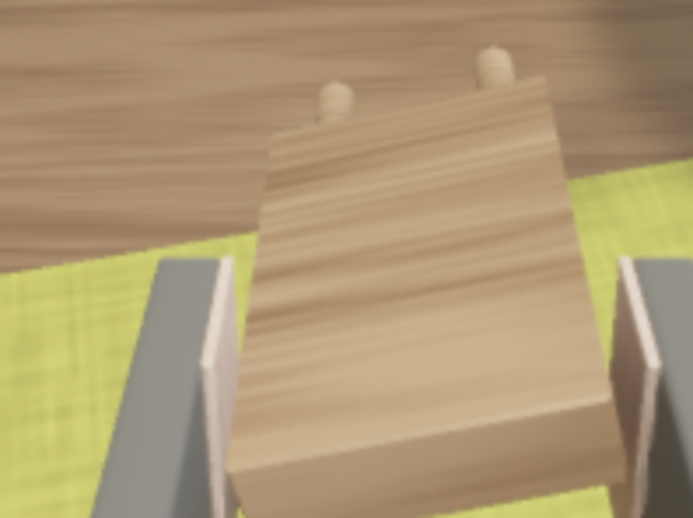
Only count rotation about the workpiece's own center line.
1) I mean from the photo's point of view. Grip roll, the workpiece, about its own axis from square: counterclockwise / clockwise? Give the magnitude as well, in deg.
14° counterclockwise
